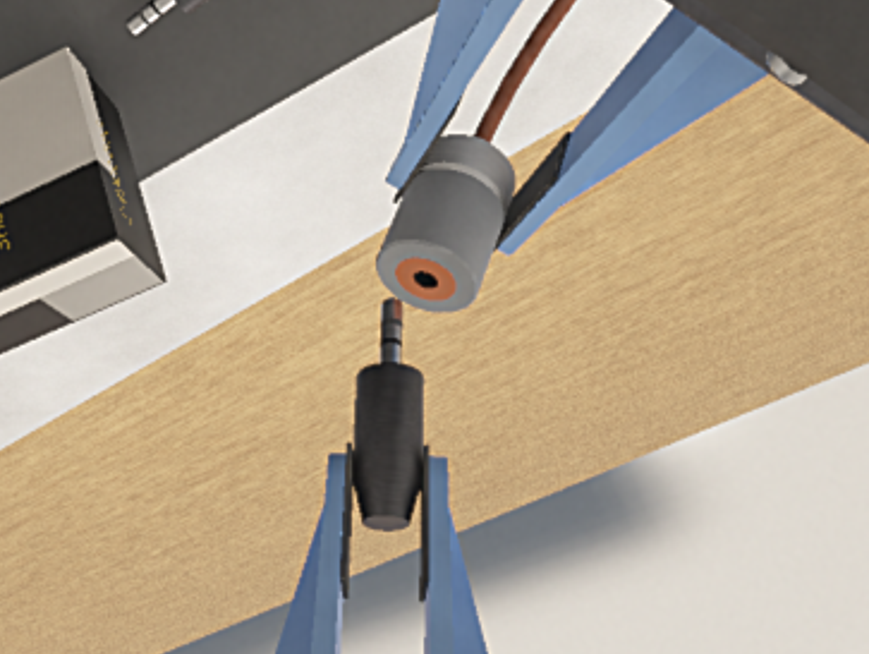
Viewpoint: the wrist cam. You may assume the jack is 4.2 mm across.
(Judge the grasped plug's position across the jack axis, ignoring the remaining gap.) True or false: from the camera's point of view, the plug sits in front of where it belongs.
False
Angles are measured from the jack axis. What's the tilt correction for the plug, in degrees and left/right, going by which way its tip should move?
17° right
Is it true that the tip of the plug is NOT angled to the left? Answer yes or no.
no
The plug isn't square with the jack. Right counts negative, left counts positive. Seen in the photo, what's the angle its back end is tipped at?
-17°
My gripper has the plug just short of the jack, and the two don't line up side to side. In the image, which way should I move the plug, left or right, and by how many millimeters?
Right, 3.6 mm
